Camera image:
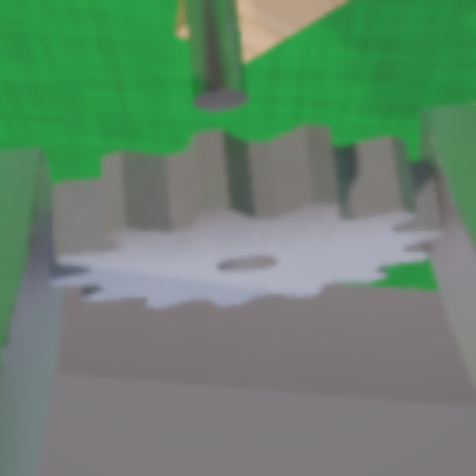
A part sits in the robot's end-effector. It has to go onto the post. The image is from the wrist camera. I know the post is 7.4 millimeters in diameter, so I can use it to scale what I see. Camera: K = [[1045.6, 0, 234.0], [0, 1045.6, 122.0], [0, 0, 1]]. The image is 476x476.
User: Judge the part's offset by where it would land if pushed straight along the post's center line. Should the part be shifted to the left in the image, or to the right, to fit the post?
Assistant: It should be shifted to the left.
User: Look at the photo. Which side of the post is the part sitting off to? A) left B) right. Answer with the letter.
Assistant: B
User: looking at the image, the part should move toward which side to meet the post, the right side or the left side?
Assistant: the left side
